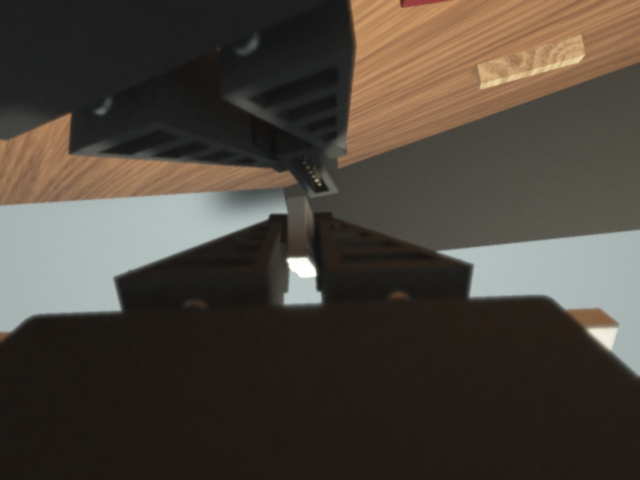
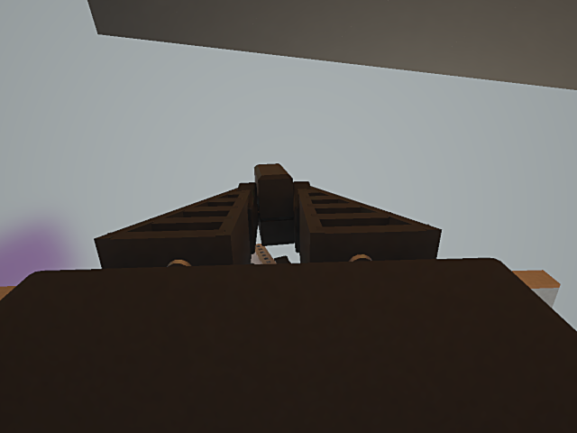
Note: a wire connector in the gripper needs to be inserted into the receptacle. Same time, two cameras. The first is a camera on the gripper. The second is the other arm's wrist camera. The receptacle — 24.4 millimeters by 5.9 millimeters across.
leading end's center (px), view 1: [303, 210]
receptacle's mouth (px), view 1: [311, 176]
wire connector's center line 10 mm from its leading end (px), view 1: [303, 240]
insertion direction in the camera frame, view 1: [-0.05, -0.93, 0.38]
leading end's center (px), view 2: [264, 255]
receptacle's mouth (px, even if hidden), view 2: [274, 231]
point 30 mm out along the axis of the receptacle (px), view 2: [277, 302]
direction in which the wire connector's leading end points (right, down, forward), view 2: [0.02, -0.95, -0.31]
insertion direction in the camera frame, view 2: [-0.03, -0.97, -0.26]
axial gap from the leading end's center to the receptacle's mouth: 10.4 mm
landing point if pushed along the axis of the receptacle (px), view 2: [262, 230]
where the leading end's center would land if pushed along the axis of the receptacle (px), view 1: [302, 182]

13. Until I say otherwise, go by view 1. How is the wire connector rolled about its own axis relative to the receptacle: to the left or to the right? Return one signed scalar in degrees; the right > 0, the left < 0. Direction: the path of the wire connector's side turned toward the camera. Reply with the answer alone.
11

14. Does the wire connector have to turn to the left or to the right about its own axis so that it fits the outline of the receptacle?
left

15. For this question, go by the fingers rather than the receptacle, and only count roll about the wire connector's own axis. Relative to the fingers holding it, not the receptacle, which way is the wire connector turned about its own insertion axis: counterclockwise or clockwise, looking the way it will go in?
Counterclockwise

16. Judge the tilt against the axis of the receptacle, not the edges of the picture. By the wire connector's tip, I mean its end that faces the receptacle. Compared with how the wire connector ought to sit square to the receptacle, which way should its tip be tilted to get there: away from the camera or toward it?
Away from the camera

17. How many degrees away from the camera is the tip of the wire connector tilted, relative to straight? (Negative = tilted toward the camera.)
-4°

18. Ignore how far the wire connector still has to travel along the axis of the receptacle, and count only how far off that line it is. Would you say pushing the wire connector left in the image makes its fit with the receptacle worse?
Yes

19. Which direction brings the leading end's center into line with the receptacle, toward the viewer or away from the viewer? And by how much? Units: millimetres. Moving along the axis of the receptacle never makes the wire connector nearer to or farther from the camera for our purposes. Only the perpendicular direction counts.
4.1 mm toward

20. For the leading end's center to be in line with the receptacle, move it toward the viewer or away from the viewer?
toward
